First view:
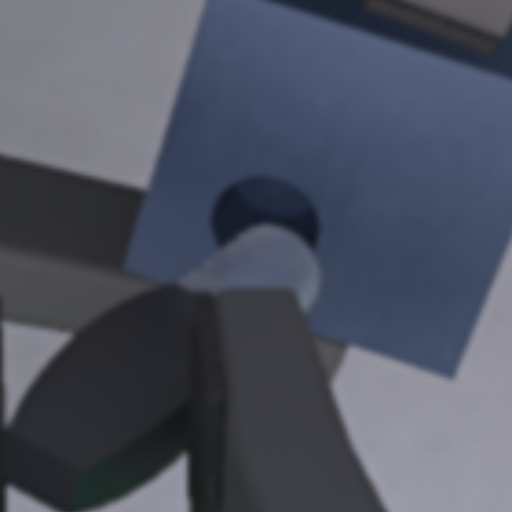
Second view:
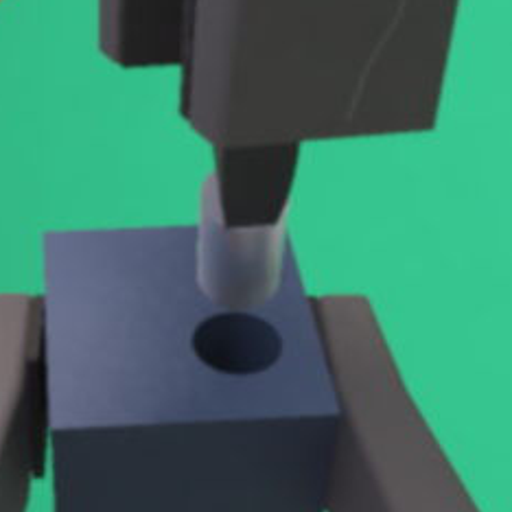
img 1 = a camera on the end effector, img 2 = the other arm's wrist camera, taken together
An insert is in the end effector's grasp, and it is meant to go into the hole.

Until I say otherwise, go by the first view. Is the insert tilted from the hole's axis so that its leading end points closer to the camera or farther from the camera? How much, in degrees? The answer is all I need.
Farther, 4°
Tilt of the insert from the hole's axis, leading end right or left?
Right
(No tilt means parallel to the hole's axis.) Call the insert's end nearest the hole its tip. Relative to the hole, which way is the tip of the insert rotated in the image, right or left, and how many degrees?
Right, 16 degrees
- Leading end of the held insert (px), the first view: (274, 271)
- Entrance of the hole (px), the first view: (265, 225)
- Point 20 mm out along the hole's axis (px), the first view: (238, 312)
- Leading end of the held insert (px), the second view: (238, 276)
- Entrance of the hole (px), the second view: (237, 342)
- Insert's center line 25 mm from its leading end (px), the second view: (248, 156)
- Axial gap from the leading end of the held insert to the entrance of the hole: 9.5 mm
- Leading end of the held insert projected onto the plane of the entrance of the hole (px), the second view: (233, 330)
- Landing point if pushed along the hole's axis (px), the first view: (286, 231)
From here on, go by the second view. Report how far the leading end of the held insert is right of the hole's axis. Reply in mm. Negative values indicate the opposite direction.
-0.6
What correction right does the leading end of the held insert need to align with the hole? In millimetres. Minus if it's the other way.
0.6
